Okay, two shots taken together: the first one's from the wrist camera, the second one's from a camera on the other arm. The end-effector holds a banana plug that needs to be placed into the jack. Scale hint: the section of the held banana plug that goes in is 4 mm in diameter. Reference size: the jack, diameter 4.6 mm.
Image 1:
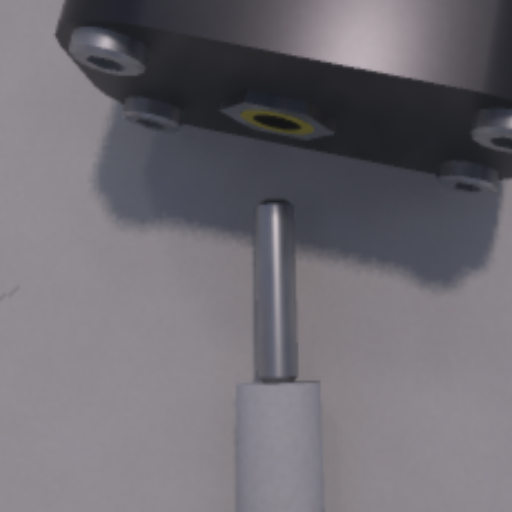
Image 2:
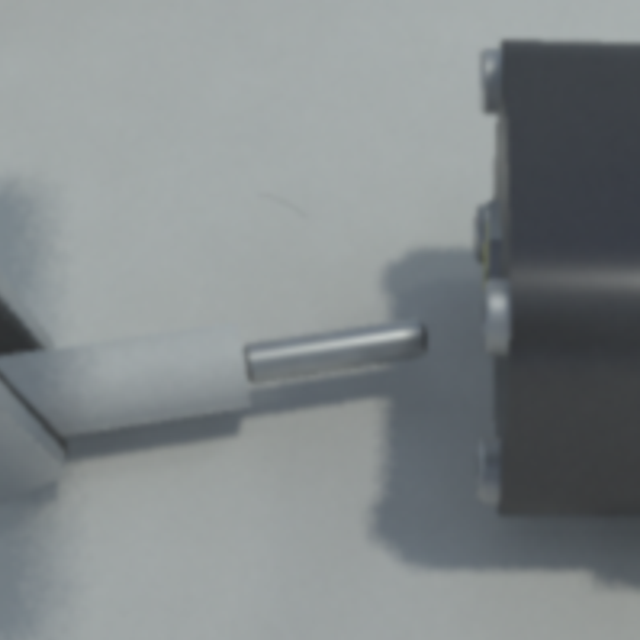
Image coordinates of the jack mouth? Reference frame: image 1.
(277, 122)
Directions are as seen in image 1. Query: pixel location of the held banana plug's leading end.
(274, 201)
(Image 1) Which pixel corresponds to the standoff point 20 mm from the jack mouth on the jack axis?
(229, 340)
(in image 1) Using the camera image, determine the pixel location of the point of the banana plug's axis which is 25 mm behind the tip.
(279, 458)
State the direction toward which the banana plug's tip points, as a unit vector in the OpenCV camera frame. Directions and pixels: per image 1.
[-0.03, -0.98, 0.21]
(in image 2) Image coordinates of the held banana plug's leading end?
(425, 337)
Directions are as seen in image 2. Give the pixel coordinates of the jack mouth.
(486, 257)
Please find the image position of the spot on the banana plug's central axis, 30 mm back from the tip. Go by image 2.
(116, 383)
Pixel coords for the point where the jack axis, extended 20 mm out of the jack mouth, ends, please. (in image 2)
(274, 253)
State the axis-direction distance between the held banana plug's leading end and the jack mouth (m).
0.0057 m
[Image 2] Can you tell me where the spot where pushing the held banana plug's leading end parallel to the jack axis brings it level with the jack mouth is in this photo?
(482, 338)
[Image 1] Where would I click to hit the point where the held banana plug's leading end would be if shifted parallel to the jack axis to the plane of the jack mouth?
(286, 148)
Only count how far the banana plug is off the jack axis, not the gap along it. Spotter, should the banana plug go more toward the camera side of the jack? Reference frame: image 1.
Yes
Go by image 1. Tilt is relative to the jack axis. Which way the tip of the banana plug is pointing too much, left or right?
It points too much to the left.
